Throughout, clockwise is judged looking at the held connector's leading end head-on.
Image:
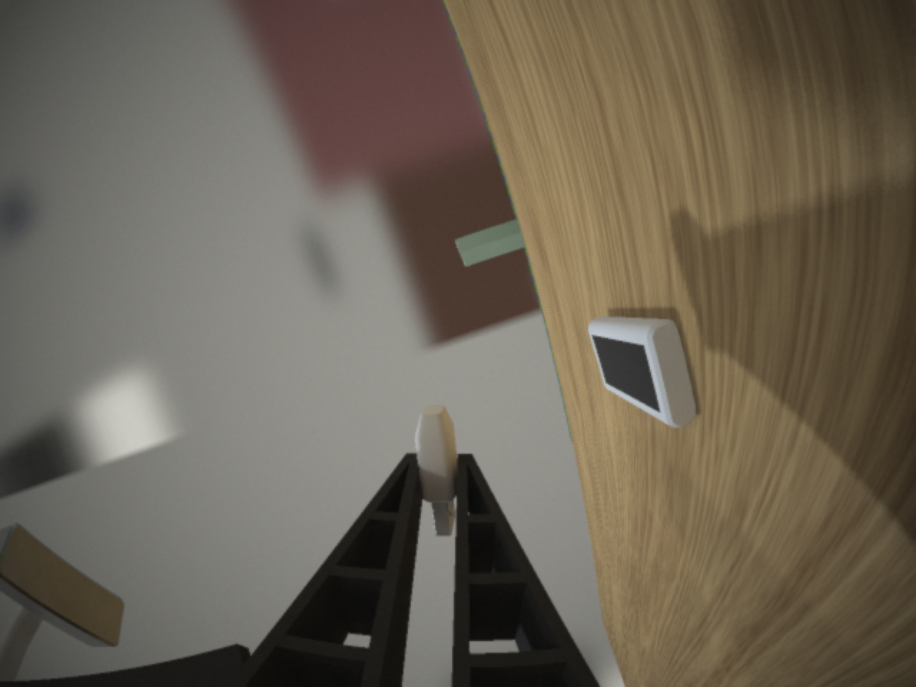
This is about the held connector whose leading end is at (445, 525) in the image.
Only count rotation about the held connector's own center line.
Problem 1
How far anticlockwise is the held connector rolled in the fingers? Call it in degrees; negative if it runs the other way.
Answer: 5
